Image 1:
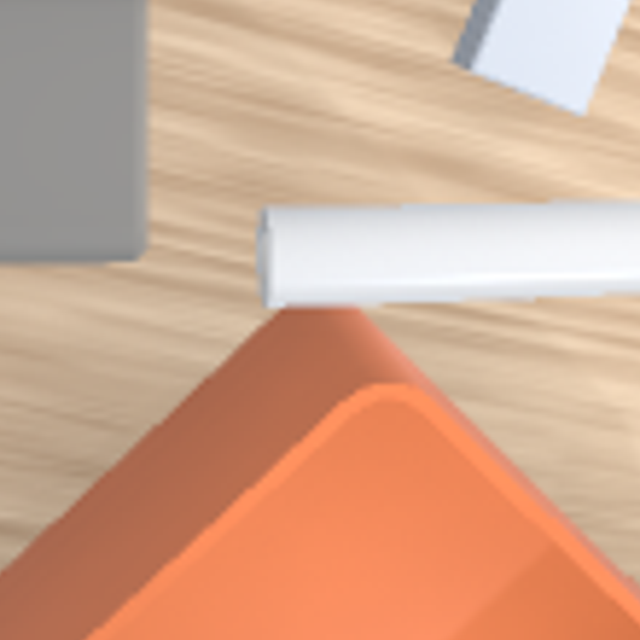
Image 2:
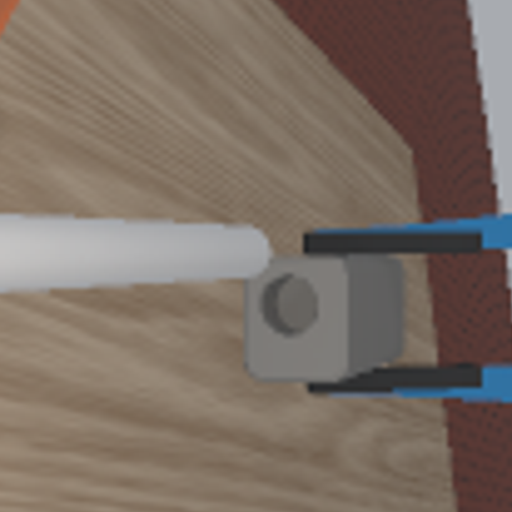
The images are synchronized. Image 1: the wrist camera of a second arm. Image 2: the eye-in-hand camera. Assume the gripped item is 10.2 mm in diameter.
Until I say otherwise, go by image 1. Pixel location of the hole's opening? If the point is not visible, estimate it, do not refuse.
[140, 149]

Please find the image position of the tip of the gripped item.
[263, 257]

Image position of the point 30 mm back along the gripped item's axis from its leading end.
[544, 250]

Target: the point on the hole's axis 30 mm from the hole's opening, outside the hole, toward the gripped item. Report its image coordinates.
[439, 146]

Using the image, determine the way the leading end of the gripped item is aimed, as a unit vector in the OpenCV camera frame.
[-0.97, 0.00, -0.26]

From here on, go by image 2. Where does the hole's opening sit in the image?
[288, 305]

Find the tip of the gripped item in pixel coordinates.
[246, 251]

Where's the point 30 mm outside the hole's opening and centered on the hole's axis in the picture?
[236, 313]

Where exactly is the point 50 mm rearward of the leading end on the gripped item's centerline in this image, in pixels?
[137, 252]

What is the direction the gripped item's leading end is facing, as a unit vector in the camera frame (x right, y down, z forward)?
[0.25, -0.02, 0.97]

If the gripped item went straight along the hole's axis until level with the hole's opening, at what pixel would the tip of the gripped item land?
[267, 251]

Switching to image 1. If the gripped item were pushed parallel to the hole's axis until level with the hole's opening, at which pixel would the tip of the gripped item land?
[138, 260]

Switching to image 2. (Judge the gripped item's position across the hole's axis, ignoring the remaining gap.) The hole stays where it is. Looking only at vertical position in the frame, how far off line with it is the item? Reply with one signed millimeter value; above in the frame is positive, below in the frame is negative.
+11.4 mm

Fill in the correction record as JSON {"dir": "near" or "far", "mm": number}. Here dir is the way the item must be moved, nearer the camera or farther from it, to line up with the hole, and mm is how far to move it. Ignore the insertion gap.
{"dir": "near", "mm": 3.6}

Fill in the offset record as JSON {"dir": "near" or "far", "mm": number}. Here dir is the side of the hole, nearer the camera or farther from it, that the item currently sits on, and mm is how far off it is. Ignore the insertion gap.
{"dir": "far", "mm": 3.6}

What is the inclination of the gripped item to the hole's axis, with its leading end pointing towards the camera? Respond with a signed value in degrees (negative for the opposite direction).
0
